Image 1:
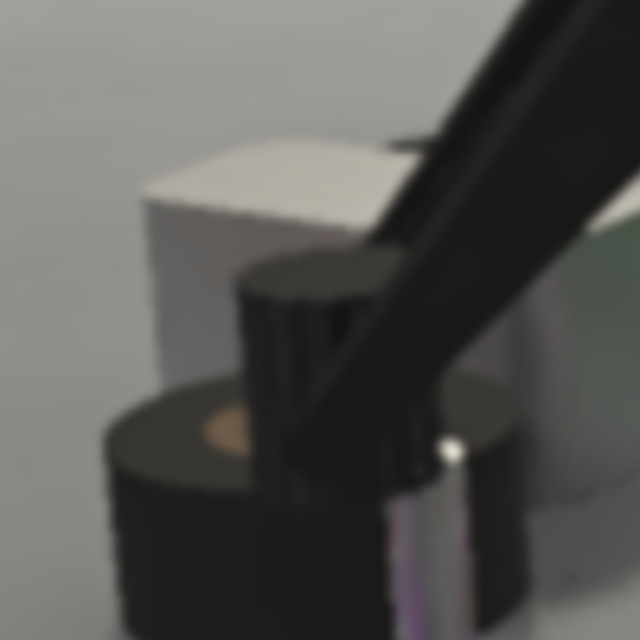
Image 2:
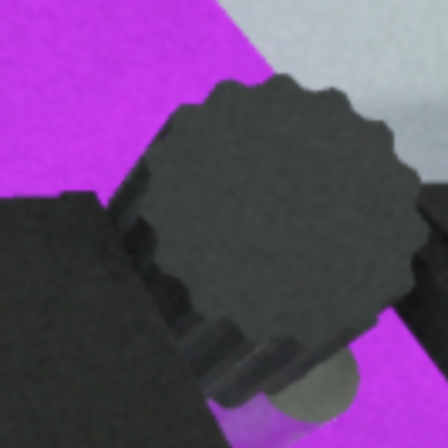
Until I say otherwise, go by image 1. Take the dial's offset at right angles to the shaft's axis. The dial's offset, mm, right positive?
-6 mm
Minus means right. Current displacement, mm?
6 mm
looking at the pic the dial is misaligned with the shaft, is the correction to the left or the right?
to the right
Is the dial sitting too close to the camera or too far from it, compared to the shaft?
Too close
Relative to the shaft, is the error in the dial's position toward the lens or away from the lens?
Toward the lens
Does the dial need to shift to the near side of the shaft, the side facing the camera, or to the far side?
far
